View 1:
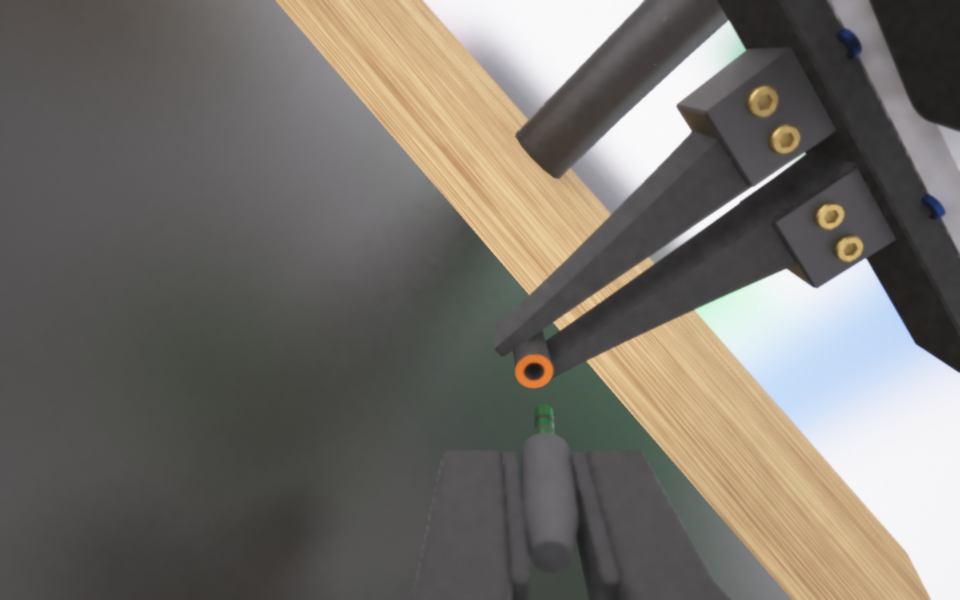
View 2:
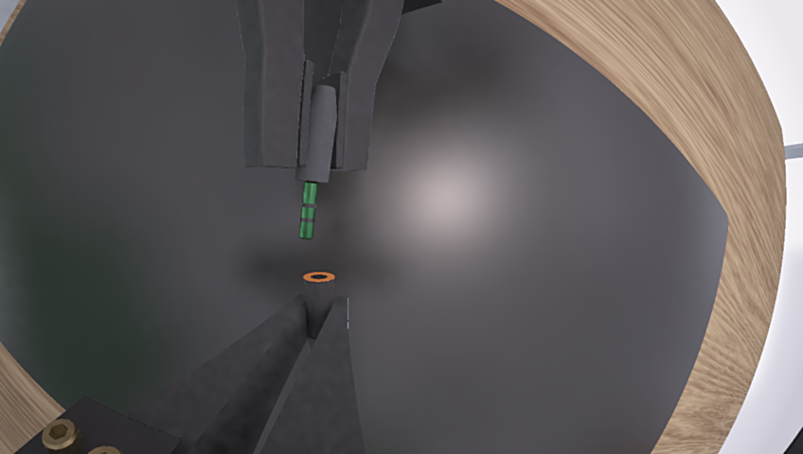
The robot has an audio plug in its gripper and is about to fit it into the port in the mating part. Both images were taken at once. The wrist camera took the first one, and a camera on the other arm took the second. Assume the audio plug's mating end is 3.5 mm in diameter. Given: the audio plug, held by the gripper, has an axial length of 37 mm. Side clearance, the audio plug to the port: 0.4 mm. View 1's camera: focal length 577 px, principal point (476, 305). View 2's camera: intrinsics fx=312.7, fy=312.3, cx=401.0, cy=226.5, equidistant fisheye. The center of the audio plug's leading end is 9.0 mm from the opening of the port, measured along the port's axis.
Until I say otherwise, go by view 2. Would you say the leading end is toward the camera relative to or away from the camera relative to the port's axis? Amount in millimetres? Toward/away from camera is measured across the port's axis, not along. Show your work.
View 2: leading end at (305, 238), port at (318, 276)
View 1: leading end at (543, 410), port at (534, 371)
Let g be the gap along the axis, d the offset away from view 2's camera, and s the offset to the right in view 2
s ≈ -3.0 mm
In view 2 it looks 9.3 mm out along the axis: 0.96 g + 0.29 d + 0.01 s = 9.3
In view 1 it looks 0.4 mm across the axis (right is positive): -0.75 d - 0.66 s = 0.4
Solving: g = 9.1 mm, d = 2.1 mm
So: 2.1 mm away
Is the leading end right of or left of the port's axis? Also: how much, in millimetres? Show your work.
Leading end at (305, 238), port at (318, 276)
Gap along the axis ≈ 9.0 mm
Pushed straight in, it lands at (306, 274)
Its miss has a component of 12.0 px left
Scale that way ≈ 4.02 px/mm
Offset = 12.0 / 4.02 = 3.0 mm
So: 3.0 mm left
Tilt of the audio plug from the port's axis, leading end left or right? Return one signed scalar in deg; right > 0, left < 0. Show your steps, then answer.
Leading end at (305, 238)
30 mm back along its center line: (320, 116)
If it were straight, that would be at (309, 115)
The difference has a component of 11.4 px right
At about 4.1 px/mm, that's 11.4 / 4.1 = 2.8 mm
Its tail end leans asin(2.8 / 30) = 5° that way, so its leading end points left
So: -5
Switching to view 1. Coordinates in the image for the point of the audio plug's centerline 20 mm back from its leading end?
(546, 475)
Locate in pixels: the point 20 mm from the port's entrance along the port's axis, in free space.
(544, 428)
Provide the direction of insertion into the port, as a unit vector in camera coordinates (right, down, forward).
[0.00, -0.38, 0.92]
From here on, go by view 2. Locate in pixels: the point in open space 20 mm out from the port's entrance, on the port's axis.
(318, 193)
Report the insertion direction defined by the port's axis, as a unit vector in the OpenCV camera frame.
[-0.03, 0.99, 0.13]
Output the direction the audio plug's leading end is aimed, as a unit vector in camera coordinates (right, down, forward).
[-0.12, 0.99, 0.09]
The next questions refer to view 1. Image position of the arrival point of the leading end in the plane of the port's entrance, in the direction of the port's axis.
(538, 386)
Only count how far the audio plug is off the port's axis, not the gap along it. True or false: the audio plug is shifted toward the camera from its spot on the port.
False
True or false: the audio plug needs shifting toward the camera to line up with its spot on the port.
True
